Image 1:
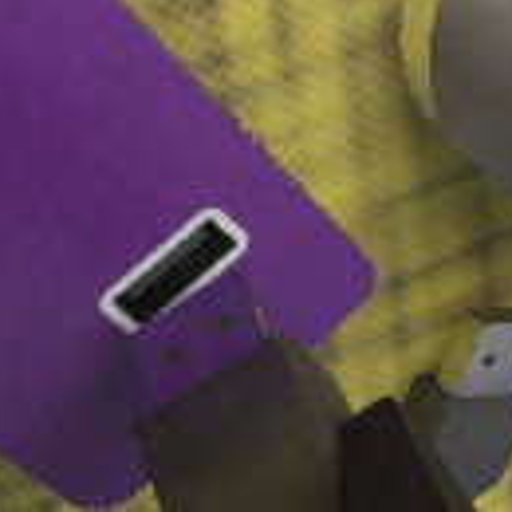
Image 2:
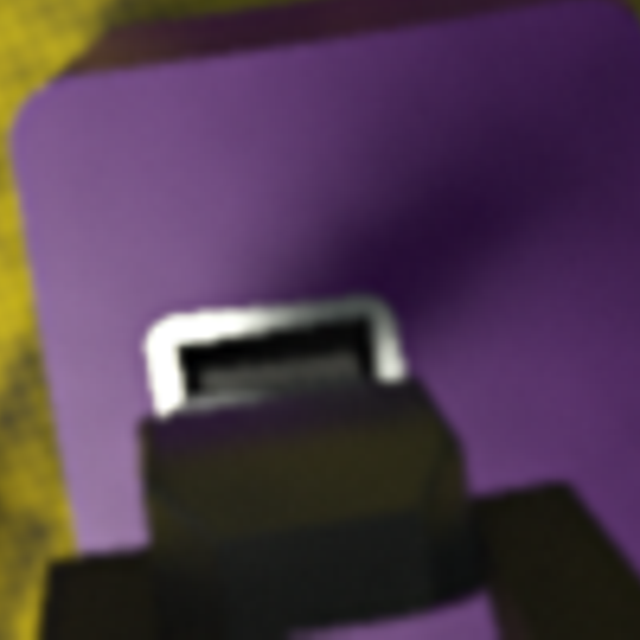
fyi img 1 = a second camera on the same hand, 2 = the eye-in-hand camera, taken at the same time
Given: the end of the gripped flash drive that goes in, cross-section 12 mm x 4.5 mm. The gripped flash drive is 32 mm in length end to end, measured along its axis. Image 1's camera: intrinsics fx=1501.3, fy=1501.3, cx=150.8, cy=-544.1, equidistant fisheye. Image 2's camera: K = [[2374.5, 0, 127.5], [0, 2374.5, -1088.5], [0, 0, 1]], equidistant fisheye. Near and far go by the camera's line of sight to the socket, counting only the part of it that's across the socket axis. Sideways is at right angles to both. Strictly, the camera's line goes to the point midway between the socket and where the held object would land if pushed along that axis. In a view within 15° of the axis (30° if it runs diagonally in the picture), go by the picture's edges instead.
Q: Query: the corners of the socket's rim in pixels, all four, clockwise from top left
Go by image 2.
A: (169, 339), (371, 313), (383, 387), (181, 413)

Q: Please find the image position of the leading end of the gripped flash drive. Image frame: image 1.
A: (194, 309)

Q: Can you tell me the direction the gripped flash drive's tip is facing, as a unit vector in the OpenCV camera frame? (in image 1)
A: [-0.24, -0.19, 0.95]

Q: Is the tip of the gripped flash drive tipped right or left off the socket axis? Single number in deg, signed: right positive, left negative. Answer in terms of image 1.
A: 9

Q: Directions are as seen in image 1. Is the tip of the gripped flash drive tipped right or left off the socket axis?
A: Right

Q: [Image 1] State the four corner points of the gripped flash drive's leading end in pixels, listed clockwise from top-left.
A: (126, 332), (235, 261), (261, 285), (154, 355)

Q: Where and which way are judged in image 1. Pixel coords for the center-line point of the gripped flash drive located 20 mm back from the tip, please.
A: (261, 466)

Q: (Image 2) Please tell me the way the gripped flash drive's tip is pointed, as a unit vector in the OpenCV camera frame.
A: [-0.02, 0.38, 0.92]

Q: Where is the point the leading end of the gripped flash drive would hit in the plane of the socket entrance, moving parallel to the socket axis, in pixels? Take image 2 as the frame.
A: (283, 386)

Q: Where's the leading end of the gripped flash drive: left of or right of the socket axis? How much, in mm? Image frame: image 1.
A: Left, 0.5 mm

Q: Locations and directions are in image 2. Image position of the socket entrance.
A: (276, 364)

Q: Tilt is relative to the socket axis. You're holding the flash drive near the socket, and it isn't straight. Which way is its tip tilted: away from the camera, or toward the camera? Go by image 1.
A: toward

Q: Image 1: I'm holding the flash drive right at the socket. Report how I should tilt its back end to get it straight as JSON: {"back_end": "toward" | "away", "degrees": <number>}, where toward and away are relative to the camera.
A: {"back_end": "toward", "degrees": 3}

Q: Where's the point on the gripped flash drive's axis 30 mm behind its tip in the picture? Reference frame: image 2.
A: (321, 566)

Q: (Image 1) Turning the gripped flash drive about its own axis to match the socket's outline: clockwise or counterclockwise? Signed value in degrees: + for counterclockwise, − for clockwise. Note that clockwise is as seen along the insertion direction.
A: 1

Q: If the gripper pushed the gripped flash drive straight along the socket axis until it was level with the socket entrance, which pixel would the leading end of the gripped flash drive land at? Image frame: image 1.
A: (163, 266)

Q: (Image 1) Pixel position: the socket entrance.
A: (174, 272)

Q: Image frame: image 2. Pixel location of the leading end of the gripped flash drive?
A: (273, 421)

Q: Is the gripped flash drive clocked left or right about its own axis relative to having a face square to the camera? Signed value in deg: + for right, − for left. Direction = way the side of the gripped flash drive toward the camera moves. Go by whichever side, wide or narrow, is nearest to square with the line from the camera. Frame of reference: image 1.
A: -18

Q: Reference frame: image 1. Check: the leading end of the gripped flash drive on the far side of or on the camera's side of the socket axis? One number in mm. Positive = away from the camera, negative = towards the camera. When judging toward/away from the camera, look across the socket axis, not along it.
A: -1.5

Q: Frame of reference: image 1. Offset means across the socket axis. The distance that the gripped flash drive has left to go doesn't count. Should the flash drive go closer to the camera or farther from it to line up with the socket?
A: Farther
